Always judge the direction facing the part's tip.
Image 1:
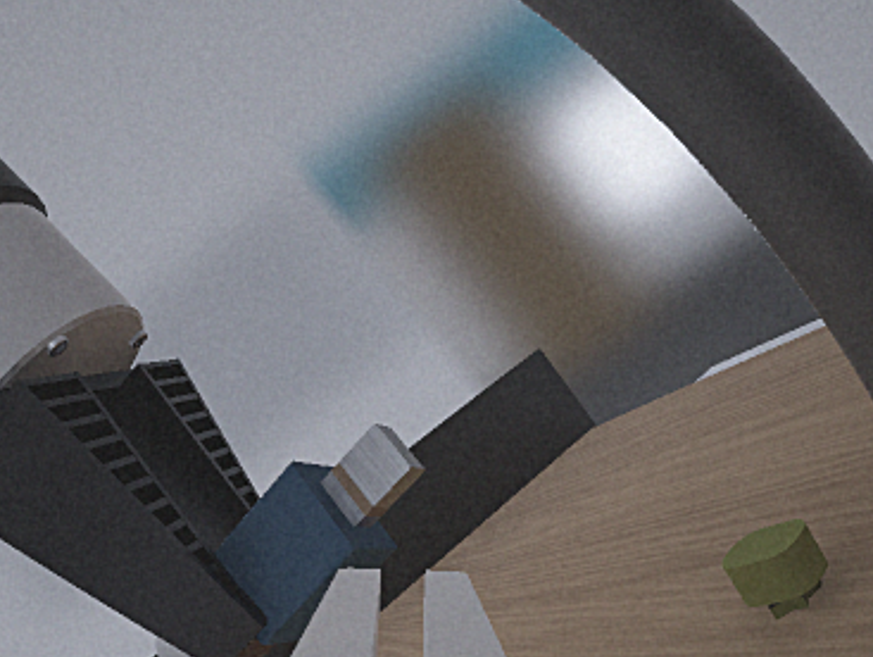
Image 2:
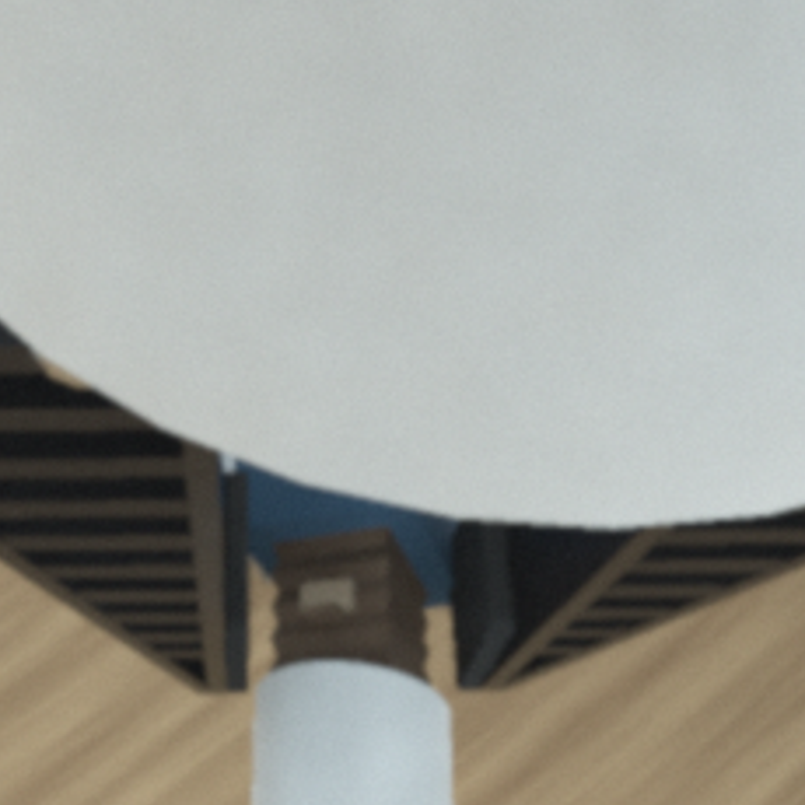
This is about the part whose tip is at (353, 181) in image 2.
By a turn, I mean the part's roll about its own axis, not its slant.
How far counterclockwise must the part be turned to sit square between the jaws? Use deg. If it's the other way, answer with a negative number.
+21.9
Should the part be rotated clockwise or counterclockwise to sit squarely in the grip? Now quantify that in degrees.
21.9° counterclockwise
